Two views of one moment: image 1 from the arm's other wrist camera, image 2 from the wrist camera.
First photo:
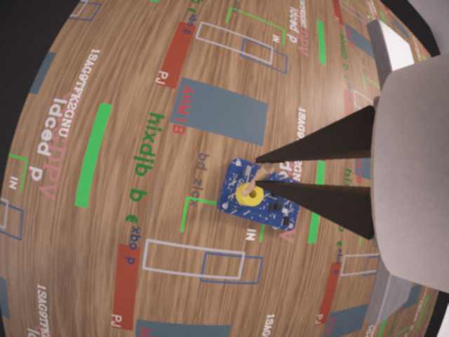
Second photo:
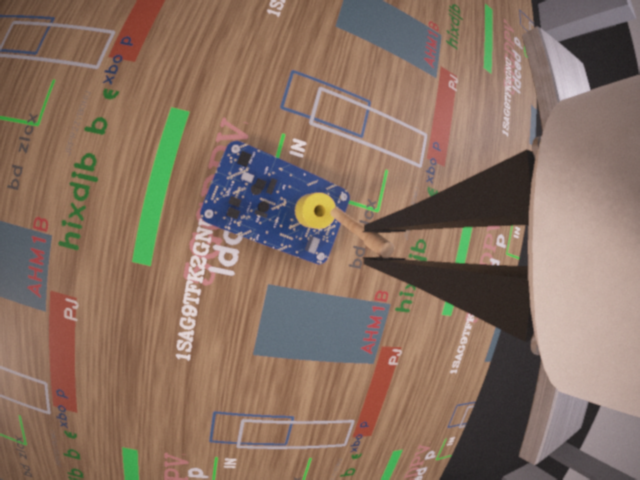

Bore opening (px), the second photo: (319, 210)
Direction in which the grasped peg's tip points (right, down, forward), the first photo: [-0.21, 0.41, 0.89]
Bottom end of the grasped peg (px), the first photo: (244, 193)
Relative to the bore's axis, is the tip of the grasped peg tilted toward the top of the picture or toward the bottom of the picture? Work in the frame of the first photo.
Down
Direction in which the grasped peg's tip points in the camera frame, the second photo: [-0.40, -0.39, 0.83]
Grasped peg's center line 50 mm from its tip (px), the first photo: (266, 169)
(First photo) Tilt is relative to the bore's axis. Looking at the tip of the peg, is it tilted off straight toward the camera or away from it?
Away
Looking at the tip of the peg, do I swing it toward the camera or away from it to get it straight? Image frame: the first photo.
Toward
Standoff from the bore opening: 2.5 mm
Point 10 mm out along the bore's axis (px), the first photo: (258, 193)
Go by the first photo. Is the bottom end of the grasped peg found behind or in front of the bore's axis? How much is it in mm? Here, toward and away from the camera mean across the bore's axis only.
In front, 8.8 mm
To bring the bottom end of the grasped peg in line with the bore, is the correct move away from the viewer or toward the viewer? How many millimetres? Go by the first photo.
Away, 8.8 mm
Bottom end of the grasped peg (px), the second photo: (335, 212)
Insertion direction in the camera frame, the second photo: [-0.36, -0.09, 0.93]
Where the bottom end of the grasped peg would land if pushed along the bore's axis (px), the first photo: (243, 193)
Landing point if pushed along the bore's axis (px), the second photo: (333, 212)
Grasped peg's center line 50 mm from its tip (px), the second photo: (383, 247)
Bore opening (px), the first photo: (252, 194)
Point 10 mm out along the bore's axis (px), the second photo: (326, 211)
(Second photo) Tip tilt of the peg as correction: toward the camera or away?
As correction, the tip should be tilted 4.6° away from the camera.
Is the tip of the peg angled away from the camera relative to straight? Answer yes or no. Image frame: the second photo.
no
